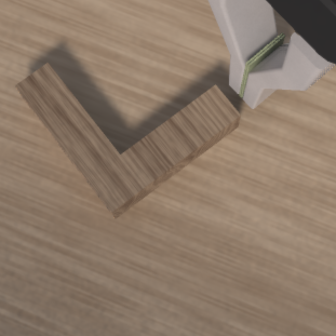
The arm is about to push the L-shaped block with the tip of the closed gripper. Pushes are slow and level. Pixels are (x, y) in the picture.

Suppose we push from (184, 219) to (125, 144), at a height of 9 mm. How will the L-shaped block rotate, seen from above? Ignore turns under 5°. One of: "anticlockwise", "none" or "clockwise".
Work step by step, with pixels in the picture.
In the picture, it goes mostly up.
The center of mass is at (123, 140).
The push's line passes through the center of mass.
Pushing up, through the center of mass, slides it with almost no turn.
Answer: none
